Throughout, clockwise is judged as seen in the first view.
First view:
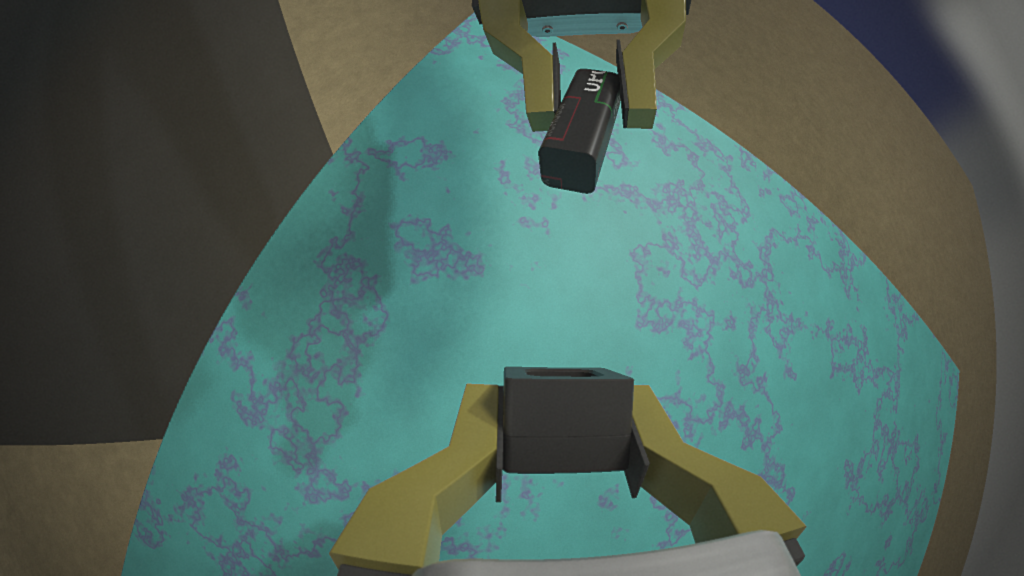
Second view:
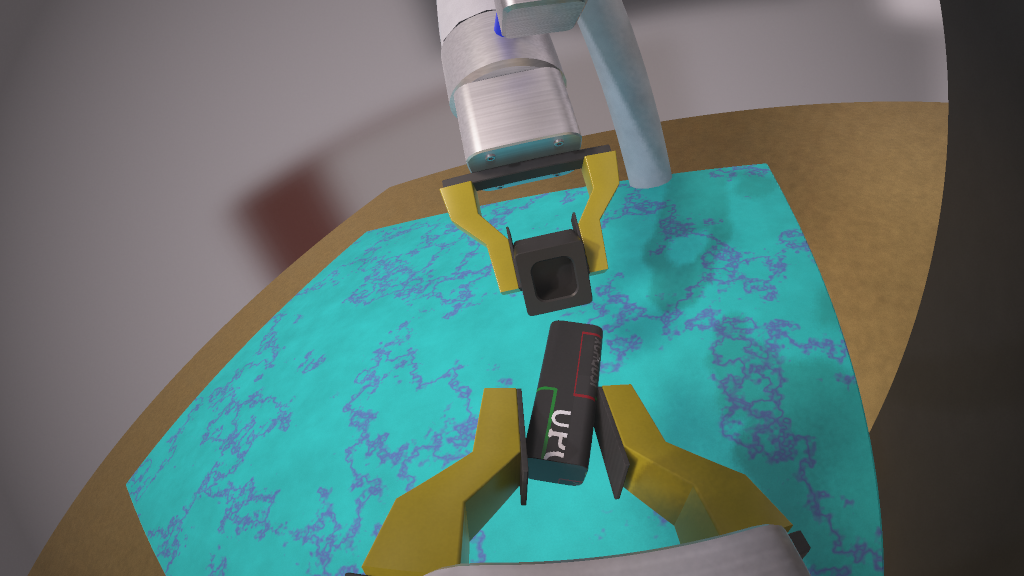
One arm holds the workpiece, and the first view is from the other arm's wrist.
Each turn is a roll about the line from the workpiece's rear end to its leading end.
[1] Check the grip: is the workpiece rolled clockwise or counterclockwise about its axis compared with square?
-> clockwise
